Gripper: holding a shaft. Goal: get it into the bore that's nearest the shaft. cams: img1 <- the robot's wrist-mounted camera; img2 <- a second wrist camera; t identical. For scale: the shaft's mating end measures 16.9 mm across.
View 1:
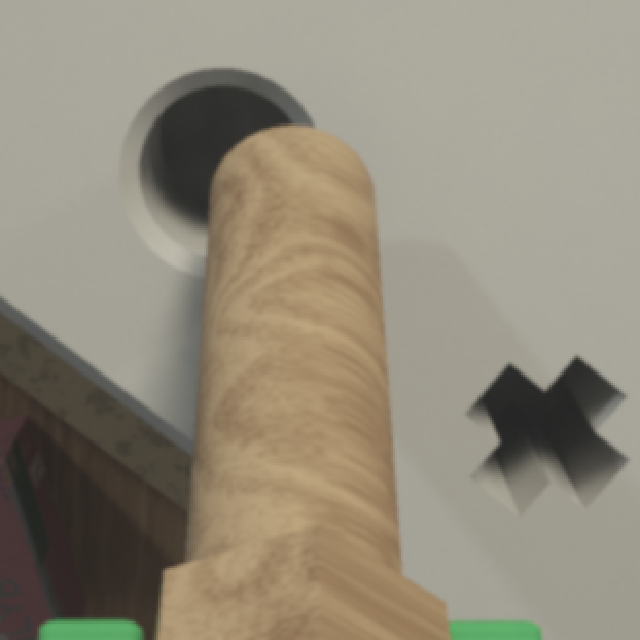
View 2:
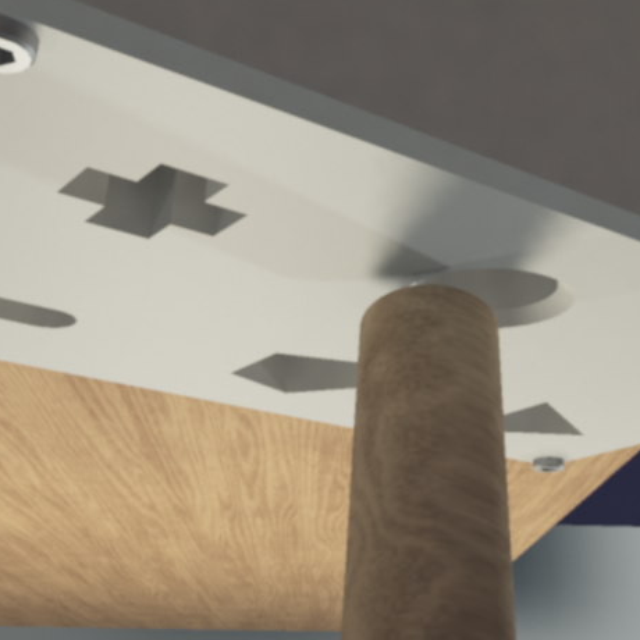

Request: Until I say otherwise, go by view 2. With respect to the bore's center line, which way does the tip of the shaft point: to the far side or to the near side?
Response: Far side
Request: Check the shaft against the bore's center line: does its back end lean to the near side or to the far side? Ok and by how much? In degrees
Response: Near side, 21.1°
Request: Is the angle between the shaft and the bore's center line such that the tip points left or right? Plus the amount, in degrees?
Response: Left, 0.8°
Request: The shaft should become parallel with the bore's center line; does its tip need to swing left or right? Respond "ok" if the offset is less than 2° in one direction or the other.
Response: ok
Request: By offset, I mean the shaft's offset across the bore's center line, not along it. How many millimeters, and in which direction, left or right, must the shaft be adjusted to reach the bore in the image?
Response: 7.2 mm, right
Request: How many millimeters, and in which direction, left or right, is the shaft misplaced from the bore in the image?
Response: 7.2 mm, left
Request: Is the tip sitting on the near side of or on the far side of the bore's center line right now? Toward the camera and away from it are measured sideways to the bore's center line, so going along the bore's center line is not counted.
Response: Near side
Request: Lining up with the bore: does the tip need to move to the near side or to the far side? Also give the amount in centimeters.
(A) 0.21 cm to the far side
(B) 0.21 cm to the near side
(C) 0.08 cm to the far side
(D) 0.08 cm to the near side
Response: A
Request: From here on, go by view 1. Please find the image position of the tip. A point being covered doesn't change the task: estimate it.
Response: (292, 201)
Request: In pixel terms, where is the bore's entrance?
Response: (223, 176)
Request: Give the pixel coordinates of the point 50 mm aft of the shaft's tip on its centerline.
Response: (293, 516)
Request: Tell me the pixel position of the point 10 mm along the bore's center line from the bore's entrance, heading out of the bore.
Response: (220, 189)
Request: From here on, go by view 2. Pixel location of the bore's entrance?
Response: (487, 300)
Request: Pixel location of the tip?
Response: (429, 331)
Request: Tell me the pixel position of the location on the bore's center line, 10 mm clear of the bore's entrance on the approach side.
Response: (488, 379)
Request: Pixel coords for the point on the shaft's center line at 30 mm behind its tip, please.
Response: (428, 562)
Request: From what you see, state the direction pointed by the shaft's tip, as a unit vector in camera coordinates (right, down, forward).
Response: [0.00, -0.65, 0.76]
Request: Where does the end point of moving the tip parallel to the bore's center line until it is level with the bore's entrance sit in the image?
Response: (429, 294)
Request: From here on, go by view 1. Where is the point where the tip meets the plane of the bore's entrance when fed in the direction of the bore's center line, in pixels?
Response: (292, 195)
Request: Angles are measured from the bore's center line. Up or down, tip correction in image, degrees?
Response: Down 21.1°
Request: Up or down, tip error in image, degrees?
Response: Up 21.1°
